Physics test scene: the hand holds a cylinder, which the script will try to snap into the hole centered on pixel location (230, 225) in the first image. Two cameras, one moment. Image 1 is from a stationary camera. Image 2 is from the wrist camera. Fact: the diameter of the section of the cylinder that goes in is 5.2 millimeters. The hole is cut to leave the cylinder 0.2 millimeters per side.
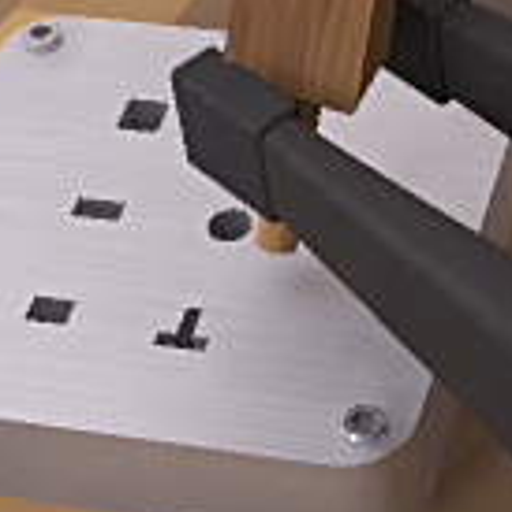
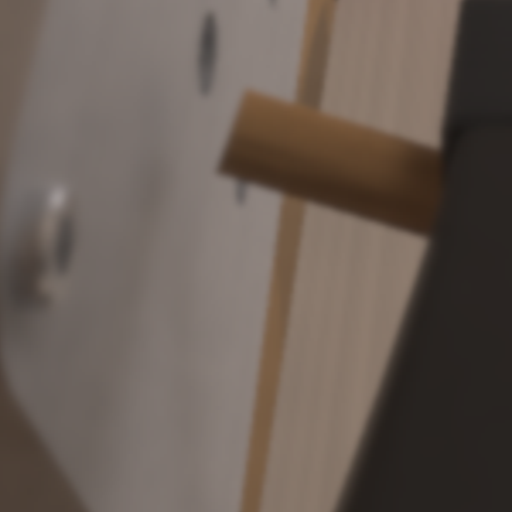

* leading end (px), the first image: [276, 242]
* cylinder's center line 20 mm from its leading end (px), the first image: [300, 98]
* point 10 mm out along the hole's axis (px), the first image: [219, 166]
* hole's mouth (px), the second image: [207, 54]
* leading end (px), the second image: [231, 130]
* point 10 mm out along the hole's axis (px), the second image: [355, 53]
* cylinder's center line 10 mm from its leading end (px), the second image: [382, 177]
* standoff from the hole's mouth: 4 mm
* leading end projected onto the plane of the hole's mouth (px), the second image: [174, 130]
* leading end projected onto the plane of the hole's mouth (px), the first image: [280, 263]

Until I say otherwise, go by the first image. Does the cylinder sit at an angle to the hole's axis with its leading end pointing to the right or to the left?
left

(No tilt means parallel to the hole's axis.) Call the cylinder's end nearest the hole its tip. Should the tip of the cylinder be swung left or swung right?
It should be swung right.

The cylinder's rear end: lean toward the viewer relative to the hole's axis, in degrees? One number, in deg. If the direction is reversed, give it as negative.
-11

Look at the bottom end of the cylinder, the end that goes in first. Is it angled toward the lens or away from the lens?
toward

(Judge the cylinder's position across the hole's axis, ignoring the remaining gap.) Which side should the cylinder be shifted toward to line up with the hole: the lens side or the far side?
the far side

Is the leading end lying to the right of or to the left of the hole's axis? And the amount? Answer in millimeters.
right, 5 mm

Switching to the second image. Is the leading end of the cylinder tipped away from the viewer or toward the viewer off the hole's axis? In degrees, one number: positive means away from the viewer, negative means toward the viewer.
-10

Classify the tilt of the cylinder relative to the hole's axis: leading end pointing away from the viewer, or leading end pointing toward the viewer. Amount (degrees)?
toward, 10°

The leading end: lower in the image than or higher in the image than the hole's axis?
lower

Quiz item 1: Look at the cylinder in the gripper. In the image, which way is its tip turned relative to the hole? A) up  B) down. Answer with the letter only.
A

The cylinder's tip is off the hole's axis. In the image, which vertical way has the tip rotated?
Up
